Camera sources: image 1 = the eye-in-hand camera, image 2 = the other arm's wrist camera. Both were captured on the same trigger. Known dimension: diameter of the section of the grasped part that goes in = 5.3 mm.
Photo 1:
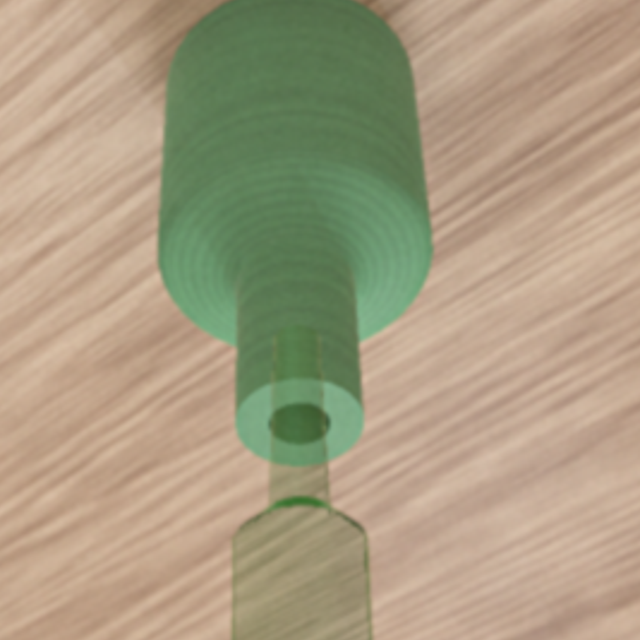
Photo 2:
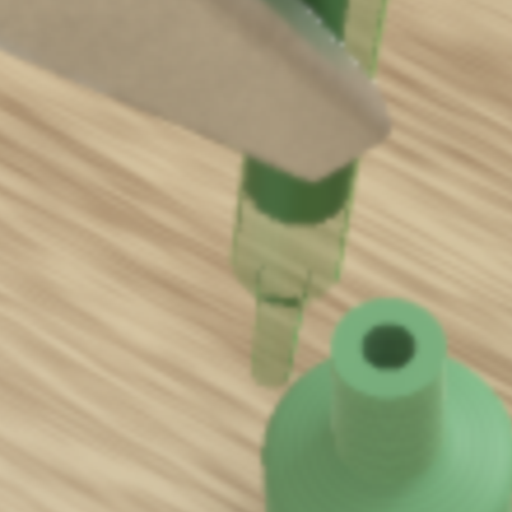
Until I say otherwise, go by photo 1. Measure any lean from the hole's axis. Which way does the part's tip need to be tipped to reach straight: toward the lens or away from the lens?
Away from the lens, by 7°.

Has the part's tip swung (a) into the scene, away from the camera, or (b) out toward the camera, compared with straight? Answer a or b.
b

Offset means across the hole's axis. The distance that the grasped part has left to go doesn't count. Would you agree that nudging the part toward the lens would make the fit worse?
Yes
